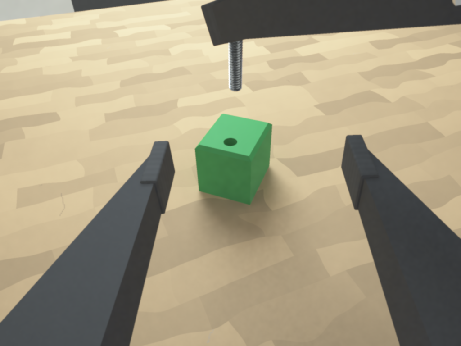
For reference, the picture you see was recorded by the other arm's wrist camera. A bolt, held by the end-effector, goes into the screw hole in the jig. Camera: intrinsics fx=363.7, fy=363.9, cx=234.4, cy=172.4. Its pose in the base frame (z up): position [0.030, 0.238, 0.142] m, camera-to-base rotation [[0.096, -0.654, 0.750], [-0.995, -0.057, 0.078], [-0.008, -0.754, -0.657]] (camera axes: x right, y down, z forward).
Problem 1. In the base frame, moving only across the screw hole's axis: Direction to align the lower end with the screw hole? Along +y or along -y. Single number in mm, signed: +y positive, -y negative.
2.8

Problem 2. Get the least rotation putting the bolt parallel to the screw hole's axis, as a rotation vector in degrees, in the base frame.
[-2, 10, 0]

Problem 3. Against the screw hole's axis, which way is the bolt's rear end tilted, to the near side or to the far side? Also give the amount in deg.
near side, 10°

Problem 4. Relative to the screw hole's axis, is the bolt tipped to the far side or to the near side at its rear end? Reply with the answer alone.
near side

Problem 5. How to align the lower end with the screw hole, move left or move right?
left

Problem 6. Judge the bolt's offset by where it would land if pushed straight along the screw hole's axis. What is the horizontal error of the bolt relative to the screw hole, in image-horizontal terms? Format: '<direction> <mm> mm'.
right 2.9 mm

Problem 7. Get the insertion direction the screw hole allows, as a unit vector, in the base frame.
[0.00, 0.00, -1.00]

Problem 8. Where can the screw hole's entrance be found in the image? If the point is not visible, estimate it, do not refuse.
(230, 141)

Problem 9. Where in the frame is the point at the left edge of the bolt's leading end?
(229, 88)

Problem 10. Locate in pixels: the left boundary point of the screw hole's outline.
(223, 142)

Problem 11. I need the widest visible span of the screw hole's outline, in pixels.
14 px

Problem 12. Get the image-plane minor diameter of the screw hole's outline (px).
8 px

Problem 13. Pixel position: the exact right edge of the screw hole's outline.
(237, 141)

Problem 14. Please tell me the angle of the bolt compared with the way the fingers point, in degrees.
61°

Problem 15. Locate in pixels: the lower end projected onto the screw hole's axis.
(229, 88)

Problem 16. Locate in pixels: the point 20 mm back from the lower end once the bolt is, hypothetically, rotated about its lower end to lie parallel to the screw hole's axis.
(235, 44)

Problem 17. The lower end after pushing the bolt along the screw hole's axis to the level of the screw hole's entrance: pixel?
(235, 141)
